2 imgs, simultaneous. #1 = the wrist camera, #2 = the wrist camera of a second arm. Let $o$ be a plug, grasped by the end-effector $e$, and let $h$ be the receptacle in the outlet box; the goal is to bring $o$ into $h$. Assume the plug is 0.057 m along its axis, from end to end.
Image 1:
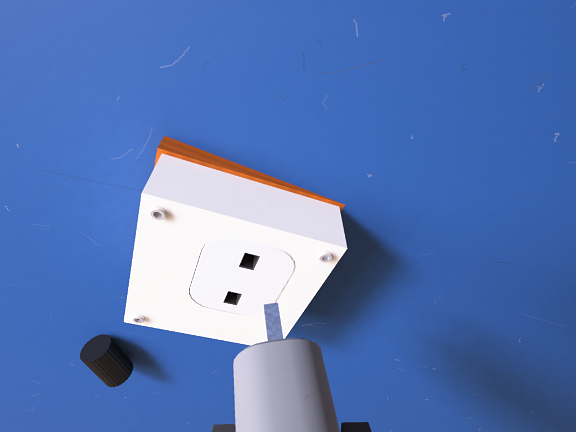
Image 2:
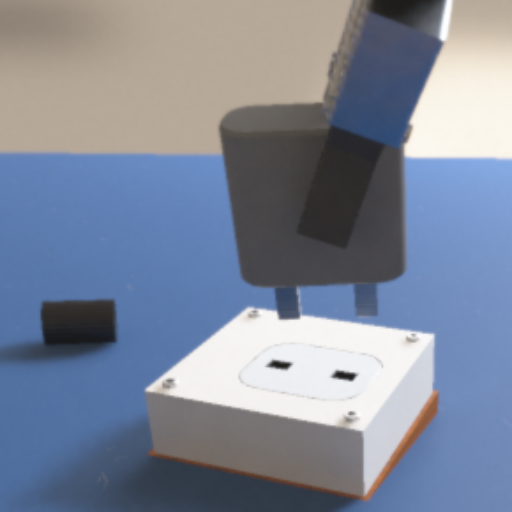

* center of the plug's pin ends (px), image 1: (272, 329)
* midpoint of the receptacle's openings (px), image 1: (240, 280)
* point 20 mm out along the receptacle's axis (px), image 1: (234, 330)
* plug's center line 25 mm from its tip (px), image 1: (284, 420)
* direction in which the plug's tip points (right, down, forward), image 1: [-0.15, -0.67, 0.73]
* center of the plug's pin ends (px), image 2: (328, 315)
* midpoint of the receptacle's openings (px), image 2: (311, 370)
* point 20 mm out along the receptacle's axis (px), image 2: (308, 310)
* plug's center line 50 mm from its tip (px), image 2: (314, 145)
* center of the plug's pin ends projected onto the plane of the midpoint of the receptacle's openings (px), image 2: (331, 388)
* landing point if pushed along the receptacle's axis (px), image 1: (274, 268)
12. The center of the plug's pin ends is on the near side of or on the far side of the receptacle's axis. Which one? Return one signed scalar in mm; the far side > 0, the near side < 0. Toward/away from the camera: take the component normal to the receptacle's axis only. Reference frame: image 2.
-12.8
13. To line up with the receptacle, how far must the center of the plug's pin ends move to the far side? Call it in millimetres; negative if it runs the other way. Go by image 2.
12.8
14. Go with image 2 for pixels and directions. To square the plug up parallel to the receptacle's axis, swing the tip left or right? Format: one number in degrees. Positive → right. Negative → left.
-2
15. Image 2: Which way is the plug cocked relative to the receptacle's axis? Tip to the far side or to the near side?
far side
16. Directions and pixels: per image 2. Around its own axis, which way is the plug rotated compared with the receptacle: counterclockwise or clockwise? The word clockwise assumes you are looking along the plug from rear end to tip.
counterclockwise
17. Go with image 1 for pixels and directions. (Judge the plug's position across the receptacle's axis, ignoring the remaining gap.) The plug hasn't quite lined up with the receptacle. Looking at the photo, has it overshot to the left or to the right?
It has overshot to the right.
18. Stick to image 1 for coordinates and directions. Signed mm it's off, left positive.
-11.6 mm
